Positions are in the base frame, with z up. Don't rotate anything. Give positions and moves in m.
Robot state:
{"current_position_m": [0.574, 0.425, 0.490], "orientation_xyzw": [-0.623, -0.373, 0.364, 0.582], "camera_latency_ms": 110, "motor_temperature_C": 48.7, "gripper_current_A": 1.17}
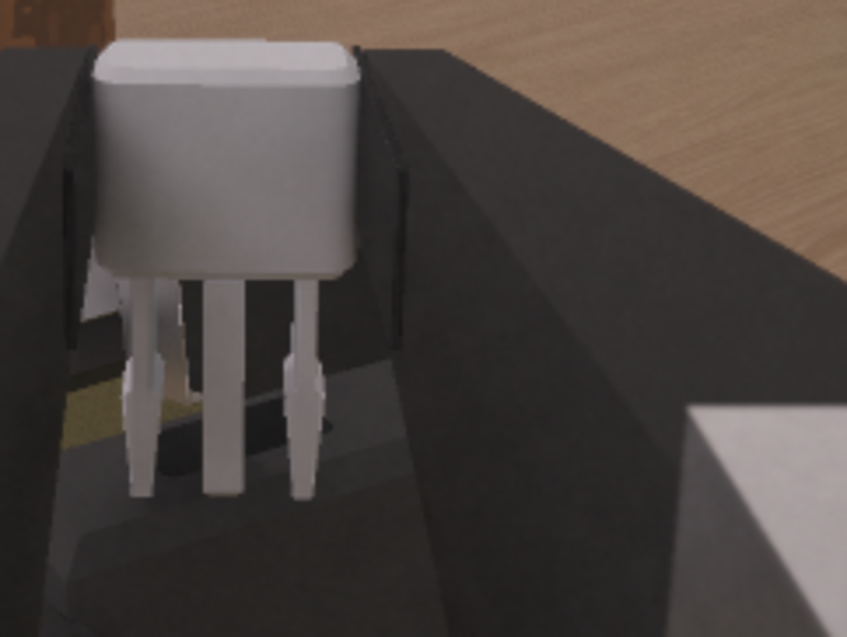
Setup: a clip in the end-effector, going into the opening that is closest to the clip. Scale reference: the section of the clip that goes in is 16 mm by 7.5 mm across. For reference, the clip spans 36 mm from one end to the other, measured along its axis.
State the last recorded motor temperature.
48.7 C
